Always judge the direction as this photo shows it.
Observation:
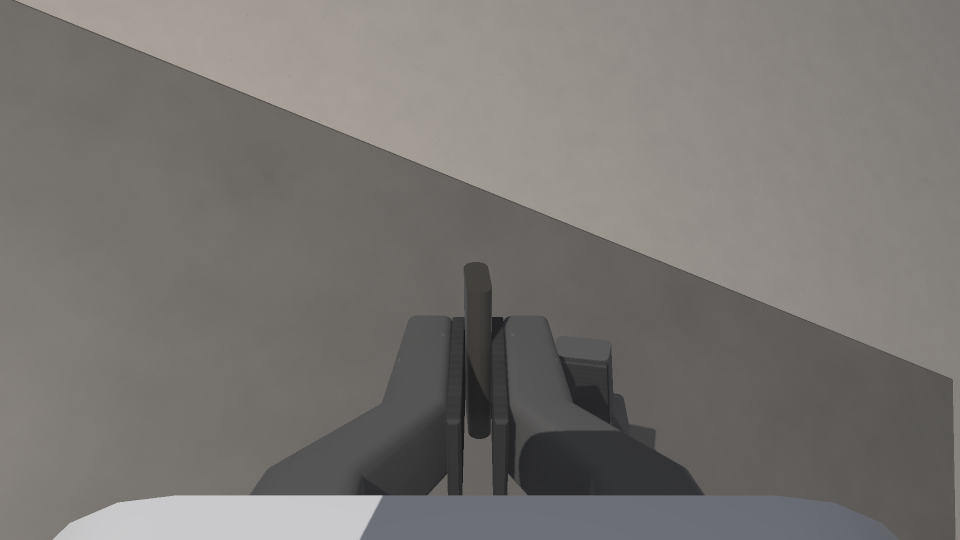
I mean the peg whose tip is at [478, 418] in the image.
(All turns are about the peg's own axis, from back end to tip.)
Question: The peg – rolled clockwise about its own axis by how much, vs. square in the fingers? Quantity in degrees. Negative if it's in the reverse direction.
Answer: -4
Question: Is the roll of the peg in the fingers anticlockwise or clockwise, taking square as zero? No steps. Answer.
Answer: anticlockwise
